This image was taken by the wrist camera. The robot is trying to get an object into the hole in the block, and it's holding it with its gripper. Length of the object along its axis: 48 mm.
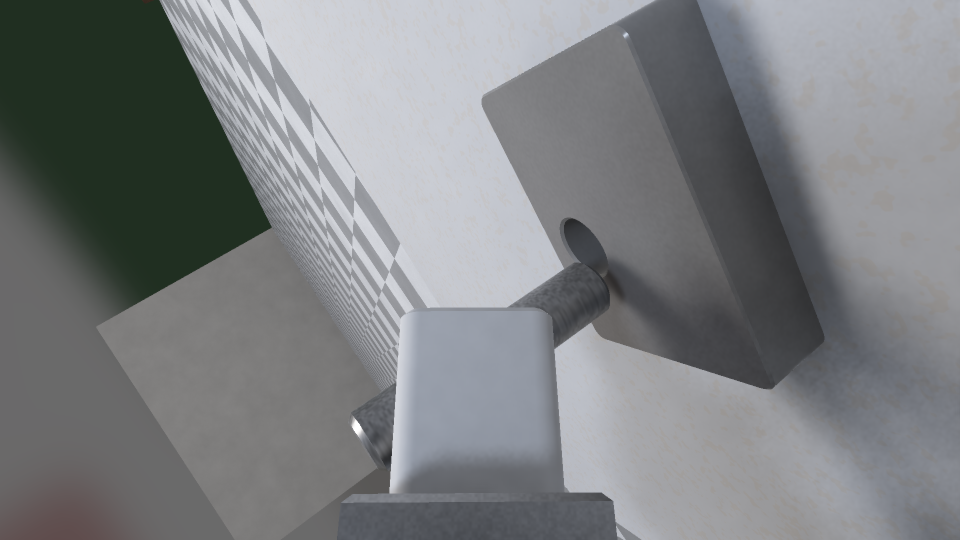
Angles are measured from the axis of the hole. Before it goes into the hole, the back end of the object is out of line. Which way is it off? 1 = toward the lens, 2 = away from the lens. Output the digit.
1

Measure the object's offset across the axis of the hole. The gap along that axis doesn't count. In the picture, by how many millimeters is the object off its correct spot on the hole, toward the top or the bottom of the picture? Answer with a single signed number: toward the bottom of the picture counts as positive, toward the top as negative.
+6.4 mm

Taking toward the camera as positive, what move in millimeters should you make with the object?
-2.6 mm

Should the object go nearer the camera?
No
